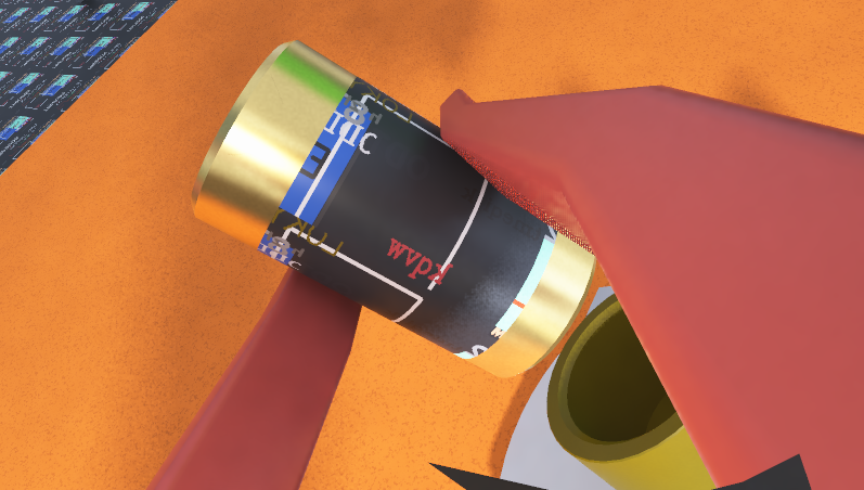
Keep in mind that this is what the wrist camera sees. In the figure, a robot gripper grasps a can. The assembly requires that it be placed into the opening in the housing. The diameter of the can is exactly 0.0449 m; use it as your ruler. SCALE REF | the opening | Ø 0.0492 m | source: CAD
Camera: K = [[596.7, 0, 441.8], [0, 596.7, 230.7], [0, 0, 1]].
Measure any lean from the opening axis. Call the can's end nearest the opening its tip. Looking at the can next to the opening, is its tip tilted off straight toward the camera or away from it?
Its tip is tilted off toward the camera.
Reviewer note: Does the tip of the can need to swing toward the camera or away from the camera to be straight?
The tip needs to swing 4° away from the camera.
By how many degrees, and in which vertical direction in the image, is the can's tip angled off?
11° up
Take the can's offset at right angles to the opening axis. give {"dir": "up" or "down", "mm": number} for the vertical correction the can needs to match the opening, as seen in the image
{"dir": "up", "mm": 2.9}
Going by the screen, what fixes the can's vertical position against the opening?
Bring it higher
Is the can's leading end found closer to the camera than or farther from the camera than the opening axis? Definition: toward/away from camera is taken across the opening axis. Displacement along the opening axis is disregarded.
closer
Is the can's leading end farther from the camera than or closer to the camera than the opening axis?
closer
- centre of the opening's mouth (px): [628, 359]
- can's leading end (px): [542, 297]
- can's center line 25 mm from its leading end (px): [459, 249]
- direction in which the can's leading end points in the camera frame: [0.85, 0.49, 0.21]
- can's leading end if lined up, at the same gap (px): [535, 277]
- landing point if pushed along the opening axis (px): [641, 383]
